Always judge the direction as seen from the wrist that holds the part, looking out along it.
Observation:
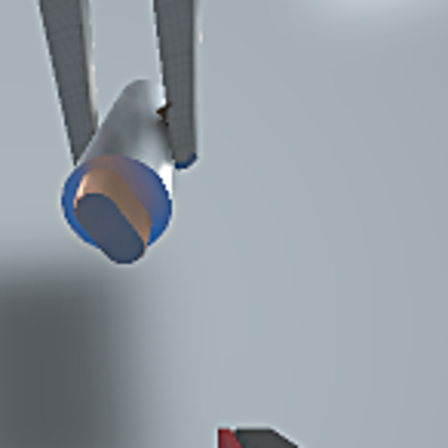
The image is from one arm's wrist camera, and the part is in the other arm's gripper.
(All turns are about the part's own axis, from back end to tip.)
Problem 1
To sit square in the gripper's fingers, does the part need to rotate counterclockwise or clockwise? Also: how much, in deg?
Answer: Counterclockwise, 17.3 degrees
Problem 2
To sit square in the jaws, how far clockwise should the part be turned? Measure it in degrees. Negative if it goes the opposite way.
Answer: -17.3
